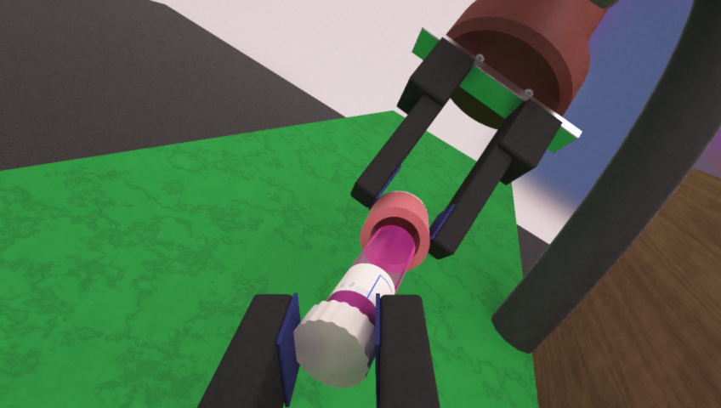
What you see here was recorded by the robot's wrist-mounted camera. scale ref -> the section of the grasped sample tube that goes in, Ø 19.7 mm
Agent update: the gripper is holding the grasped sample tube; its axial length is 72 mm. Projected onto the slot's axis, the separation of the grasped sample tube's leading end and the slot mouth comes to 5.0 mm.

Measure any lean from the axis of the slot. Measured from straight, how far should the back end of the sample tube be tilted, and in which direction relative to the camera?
9°, toward the camera
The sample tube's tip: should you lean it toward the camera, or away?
away
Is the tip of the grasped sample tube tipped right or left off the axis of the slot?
Right
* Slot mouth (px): (394, 240)
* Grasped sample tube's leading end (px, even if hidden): (394, 244)
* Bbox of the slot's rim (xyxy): [369, 216, 419, 264]
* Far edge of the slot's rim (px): (390, 263)
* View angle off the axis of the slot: 20°
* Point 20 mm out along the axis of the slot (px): (391, 256)
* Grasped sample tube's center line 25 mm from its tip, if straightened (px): (390, 266)
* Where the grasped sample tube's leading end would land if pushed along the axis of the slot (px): (394, 240)
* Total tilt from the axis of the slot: 14°
